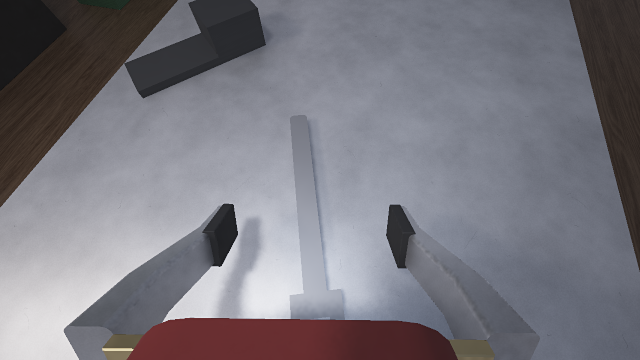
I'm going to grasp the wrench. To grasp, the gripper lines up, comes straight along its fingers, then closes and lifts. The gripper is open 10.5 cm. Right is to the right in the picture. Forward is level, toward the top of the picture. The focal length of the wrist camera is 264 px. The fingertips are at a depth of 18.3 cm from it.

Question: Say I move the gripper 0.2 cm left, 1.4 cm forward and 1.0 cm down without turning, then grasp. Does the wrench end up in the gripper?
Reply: No

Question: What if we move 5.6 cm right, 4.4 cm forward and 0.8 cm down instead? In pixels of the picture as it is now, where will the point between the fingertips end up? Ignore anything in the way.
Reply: [383, 169]

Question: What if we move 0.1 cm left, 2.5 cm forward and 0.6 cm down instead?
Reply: [311, 190]

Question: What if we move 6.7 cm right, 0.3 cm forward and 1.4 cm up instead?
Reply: [414, 209]
